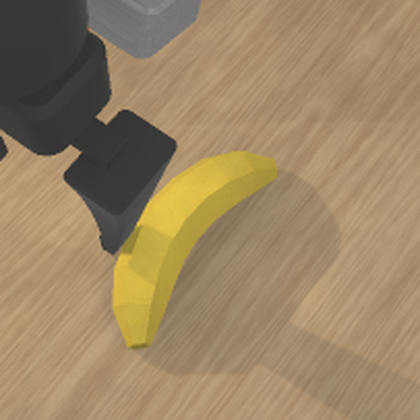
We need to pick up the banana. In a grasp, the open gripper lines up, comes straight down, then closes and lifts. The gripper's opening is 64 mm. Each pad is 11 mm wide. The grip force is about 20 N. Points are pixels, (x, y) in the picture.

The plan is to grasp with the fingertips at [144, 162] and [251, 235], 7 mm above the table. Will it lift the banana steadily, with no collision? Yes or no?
Yes
